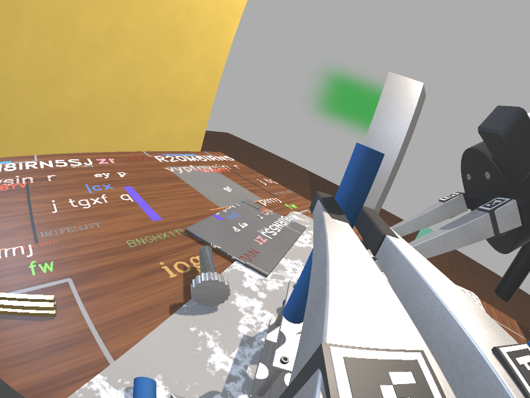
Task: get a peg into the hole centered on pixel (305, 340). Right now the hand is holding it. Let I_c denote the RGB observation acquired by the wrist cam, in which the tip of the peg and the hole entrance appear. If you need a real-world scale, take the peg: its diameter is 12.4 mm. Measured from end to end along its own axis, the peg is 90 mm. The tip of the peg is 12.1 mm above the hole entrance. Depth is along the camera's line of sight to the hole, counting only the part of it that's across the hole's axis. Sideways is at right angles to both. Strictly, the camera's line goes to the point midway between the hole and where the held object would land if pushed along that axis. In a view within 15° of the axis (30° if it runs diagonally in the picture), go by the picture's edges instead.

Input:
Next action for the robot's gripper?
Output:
Shift the peg 13 mm to the right. Then push it straight in.
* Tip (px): (293, 315)
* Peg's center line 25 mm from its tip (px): (312, 279)
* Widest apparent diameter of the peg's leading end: 23 px
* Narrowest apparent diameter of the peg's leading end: 15 px
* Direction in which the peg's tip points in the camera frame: [-0.30, 0.90, 0.32]
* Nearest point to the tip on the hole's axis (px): (314, 326)
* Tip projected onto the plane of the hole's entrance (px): (285, 329)
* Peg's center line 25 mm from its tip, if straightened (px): (312, 280)
